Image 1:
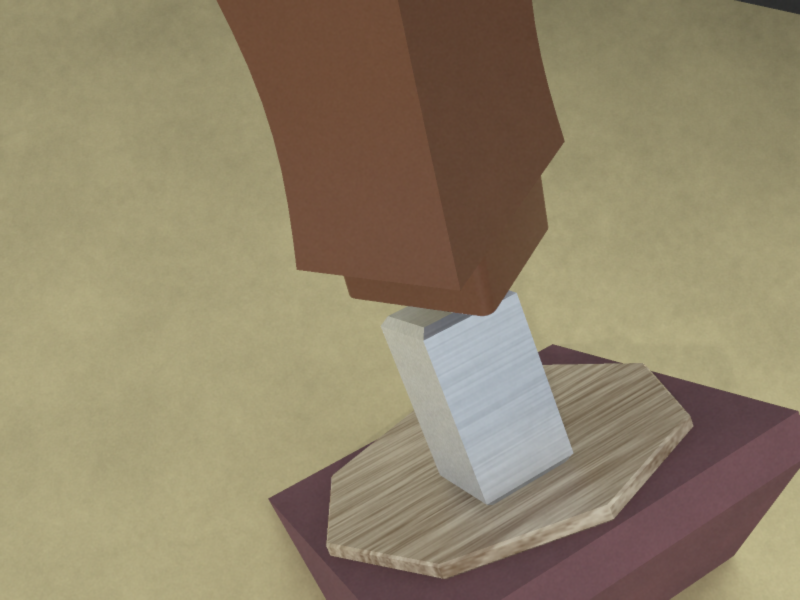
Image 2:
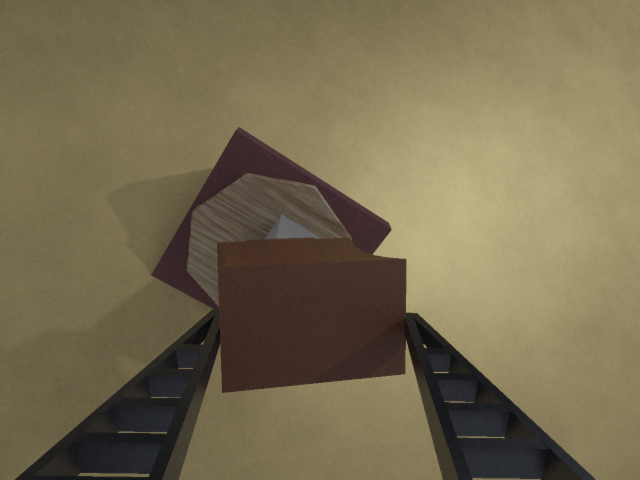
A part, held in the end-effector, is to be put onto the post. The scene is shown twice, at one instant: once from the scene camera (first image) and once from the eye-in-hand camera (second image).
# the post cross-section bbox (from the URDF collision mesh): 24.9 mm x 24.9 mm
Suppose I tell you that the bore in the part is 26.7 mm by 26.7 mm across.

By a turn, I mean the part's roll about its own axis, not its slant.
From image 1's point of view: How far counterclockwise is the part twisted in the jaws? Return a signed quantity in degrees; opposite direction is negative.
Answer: 2

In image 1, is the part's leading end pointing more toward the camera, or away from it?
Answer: away

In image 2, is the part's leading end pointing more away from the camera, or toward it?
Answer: away
